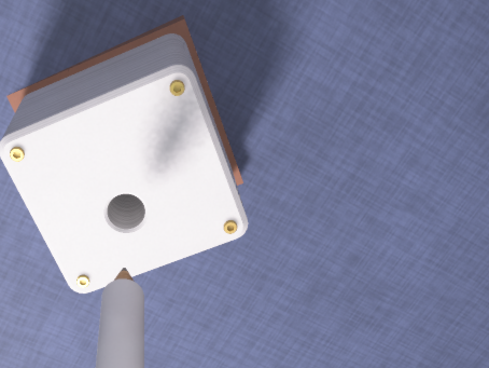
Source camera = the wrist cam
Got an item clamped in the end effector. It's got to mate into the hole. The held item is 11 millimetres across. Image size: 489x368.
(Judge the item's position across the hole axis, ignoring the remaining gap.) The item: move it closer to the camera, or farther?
Closer

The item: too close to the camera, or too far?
Too far

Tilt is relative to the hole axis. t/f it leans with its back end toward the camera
false

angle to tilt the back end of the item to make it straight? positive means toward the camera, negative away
+2°

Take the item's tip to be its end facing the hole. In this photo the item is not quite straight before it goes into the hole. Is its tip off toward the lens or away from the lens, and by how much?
Toward the lens, 2°
